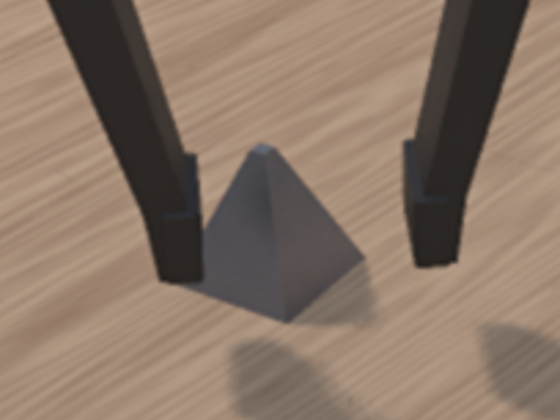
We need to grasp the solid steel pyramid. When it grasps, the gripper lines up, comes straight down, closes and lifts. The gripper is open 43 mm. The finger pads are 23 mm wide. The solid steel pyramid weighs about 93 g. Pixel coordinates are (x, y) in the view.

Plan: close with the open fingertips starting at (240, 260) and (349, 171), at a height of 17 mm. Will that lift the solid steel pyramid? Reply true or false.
true
